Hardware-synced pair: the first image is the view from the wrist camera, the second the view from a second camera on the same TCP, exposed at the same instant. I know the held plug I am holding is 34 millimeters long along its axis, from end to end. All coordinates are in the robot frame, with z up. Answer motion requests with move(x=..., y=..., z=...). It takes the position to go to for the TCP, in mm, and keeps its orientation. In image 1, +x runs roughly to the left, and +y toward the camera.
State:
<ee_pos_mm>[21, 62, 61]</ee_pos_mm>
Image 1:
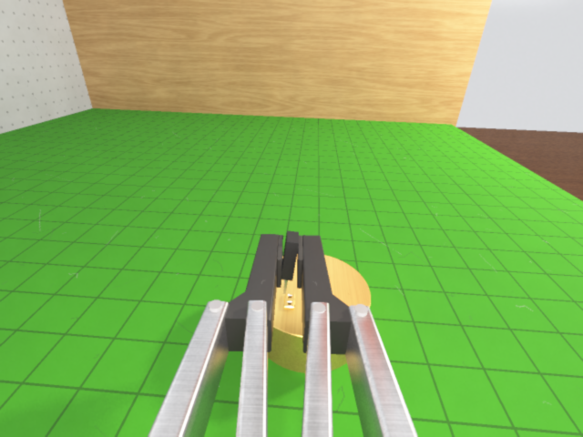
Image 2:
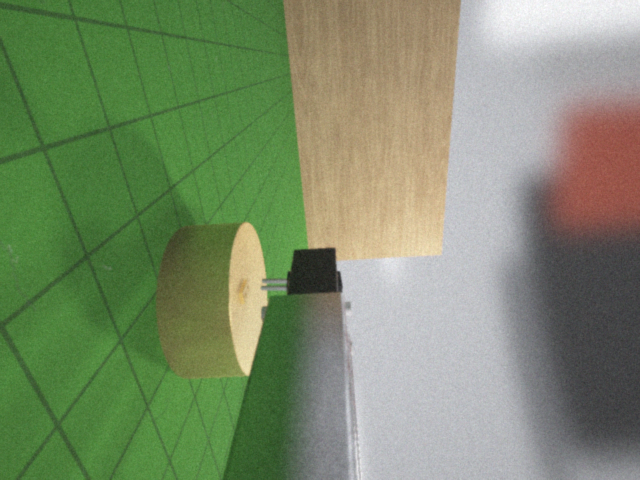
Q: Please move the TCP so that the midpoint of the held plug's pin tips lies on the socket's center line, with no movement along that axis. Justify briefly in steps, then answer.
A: Now at [21, 62, 61]
Move by [-3, 0, 0]
x: 21 - 3 = 18
y: 62 + 0 = 62
z: 61 + 0 = 61
=> move(x=18, y=62, z=61)

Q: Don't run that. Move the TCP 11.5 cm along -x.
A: move(x=-94, y=62, z=61)
